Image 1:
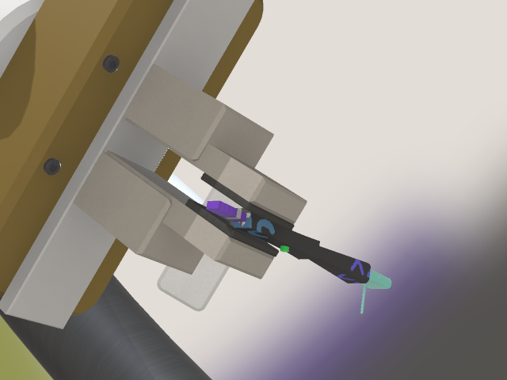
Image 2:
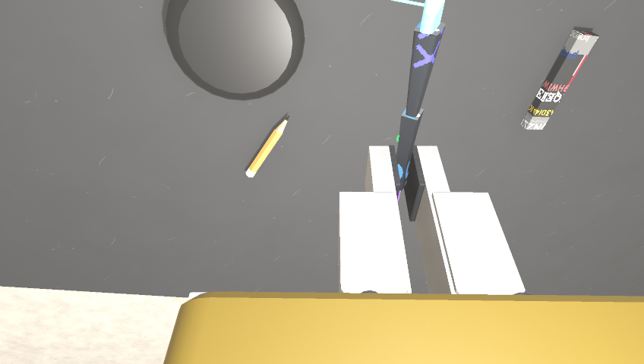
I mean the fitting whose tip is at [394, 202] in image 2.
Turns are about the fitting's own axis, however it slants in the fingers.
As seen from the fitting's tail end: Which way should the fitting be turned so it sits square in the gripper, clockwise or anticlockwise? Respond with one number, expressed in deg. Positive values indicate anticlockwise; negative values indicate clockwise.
28

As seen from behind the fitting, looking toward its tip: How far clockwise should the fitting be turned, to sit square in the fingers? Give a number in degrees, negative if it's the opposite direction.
-28

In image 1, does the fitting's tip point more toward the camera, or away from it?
Toward

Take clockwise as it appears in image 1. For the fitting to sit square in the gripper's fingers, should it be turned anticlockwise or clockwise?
Clockwise
